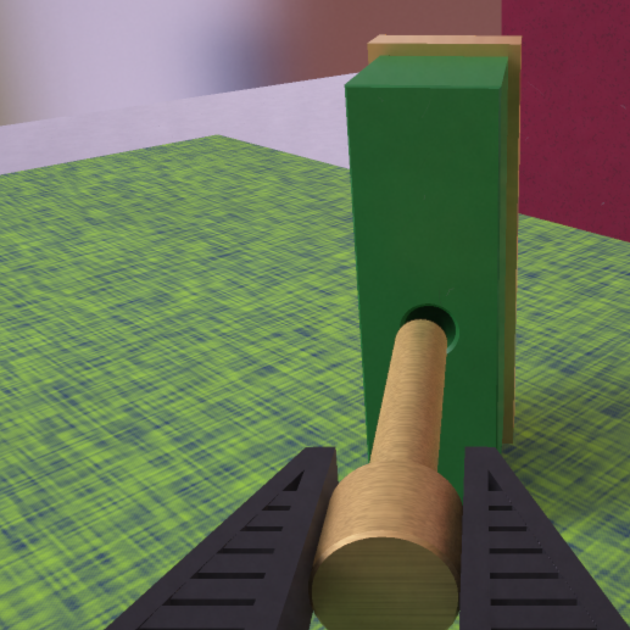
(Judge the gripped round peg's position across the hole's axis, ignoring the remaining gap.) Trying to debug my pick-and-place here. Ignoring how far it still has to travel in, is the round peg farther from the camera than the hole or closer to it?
Closer
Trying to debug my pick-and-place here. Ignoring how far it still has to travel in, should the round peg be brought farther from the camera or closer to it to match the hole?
Farther
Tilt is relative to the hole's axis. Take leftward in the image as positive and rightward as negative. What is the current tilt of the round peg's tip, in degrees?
3°
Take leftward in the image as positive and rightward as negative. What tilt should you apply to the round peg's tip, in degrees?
-3°
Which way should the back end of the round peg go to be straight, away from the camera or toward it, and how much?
Away from the camera, 2 degrees.
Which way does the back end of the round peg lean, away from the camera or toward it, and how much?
Toward the camera, 2 degrees.
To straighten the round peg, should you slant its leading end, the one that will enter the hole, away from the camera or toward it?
toward
